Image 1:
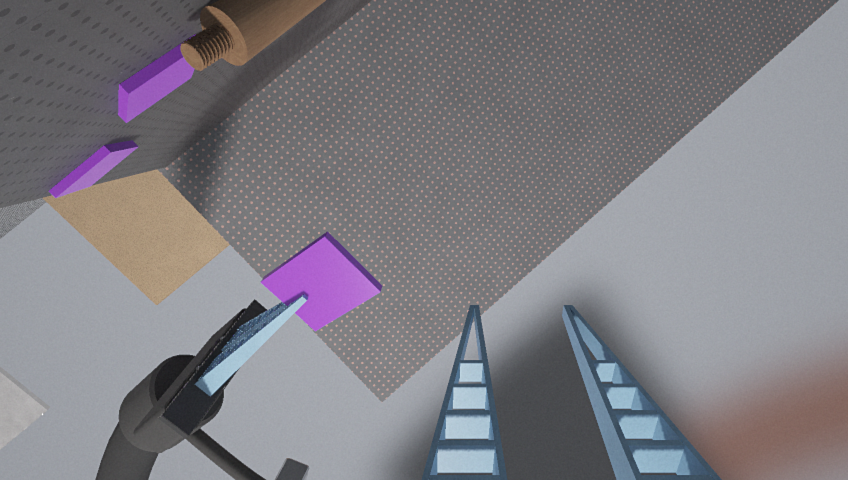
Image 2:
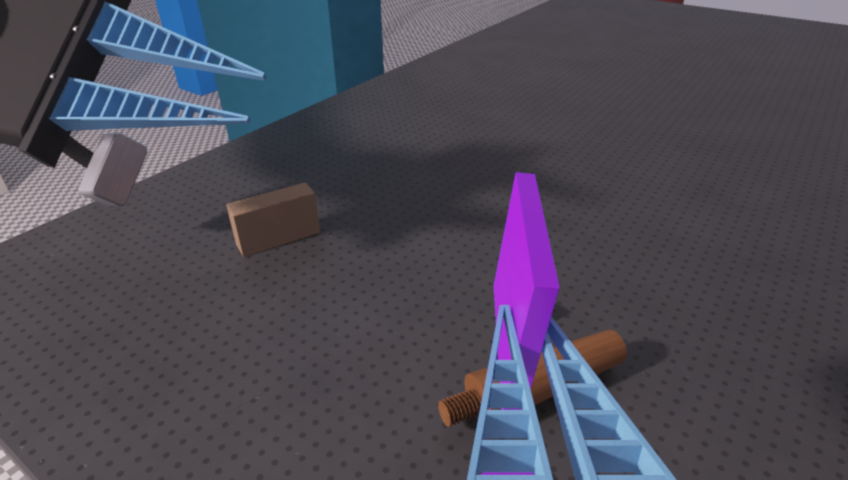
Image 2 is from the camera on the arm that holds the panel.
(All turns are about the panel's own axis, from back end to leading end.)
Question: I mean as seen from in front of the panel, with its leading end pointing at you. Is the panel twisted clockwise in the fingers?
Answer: no
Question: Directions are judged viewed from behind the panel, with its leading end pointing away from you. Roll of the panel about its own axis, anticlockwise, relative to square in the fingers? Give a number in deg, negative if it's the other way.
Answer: -5
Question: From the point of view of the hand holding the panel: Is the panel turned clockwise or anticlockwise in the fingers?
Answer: clockwise
